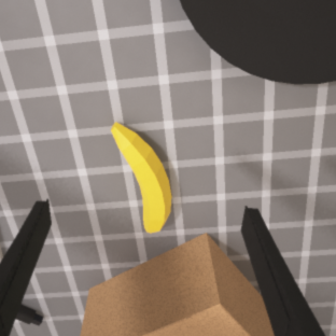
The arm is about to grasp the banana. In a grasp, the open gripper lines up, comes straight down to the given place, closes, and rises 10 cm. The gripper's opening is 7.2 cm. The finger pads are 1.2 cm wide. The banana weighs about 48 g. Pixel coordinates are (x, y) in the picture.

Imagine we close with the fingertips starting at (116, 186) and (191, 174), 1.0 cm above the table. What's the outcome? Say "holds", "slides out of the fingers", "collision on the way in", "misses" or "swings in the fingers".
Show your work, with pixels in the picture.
Way in: clear.
The fingers overlap it by 1.5 cm from their tips.
Width at the pads: 2.8 cm
Once gripped, the pads press on it head-on.
Weight: about 48 g
Center of mass: (149, 183), 0.5 cm horizontally from the middle of where it's gripped
The pads can hold that.
Answer: holds
